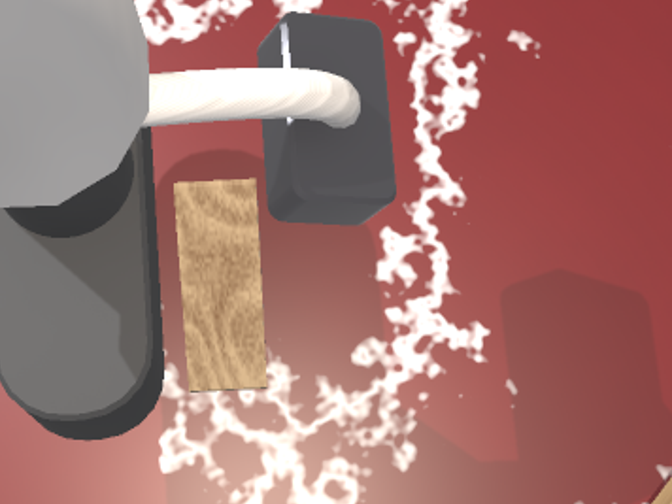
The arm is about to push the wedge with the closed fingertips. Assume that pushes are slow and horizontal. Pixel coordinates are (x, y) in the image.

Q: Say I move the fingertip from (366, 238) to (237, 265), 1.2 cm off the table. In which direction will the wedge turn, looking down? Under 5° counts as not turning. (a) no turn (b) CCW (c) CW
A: a
